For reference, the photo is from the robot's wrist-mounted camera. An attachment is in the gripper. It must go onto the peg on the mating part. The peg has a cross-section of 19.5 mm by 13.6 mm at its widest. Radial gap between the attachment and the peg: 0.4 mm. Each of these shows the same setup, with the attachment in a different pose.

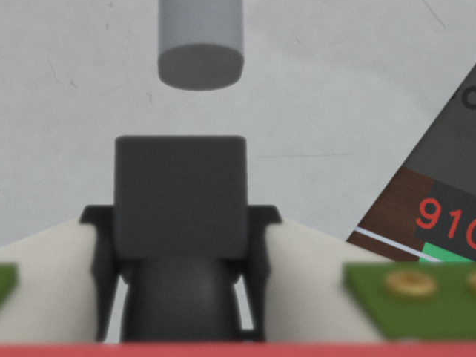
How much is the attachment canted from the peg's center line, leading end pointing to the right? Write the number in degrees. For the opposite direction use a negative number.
0
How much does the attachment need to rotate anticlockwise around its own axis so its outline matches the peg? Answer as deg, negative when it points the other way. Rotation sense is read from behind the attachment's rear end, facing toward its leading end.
0
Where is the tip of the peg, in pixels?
[200, 69]
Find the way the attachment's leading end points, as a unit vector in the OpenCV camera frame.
[-0.01, -0.97, 0.24]

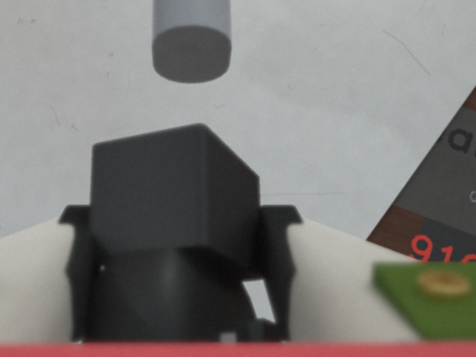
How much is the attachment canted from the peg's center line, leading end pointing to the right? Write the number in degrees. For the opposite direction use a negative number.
0
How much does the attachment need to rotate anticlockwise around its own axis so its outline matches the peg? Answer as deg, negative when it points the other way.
-25
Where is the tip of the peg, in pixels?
[191, 56]
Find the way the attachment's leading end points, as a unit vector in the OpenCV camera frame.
[-0.01, -0.95, 0.30]

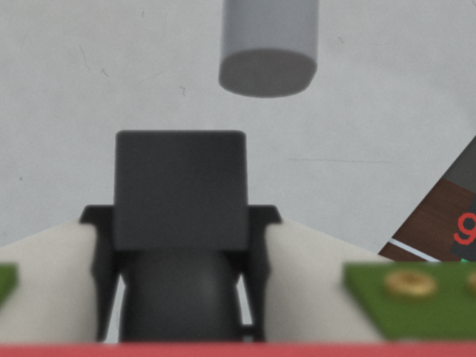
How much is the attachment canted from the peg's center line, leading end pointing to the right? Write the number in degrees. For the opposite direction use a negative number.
-4
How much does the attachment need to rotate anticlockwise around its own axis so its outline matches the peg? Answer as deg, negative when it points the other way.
0
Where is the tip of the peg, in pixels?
[266, 75]
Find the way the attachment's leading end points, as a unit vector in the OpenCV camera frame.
[-0.01, -0.95, 0.30]

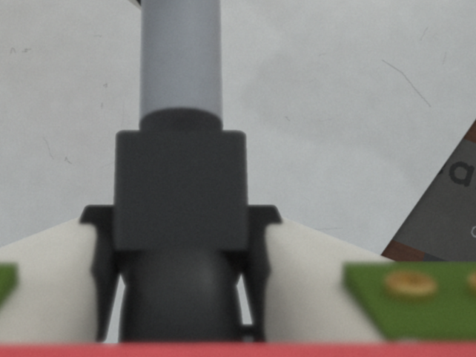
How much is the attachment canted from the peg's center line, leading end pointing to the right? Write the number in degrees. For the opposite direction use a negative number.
0
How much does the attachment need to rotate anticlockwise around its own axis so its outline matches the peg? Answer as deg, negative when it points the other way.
0
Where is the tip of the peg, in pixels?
[181, 133]
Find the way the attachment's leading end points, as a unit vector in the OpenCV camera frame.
[-0.01, -0.95, 0.30]

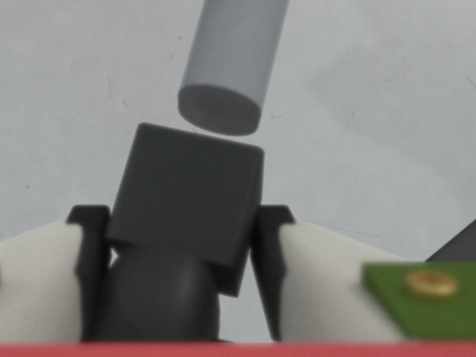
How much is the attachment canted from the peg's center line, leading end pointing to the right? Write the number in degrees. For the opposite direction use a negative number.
0
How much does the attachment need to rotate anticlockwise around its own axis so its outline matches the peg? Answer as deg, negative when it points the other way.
-5
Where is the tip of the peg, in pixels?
[218, 112]
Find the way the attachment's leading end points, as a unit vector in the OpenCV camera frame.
[0.25, -0.93, 0.26]

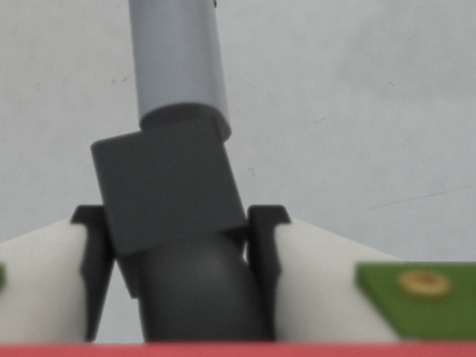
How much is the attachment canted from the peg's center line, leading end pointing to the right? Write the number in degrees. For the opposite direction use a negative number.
-9
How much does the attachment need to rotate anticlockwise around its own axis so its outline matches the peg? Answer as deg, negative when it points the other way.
17
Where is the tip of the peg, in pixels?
[186, 129]
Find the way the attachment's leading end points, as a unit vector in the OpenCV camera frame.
[-0.25, -0.91, 0.34]
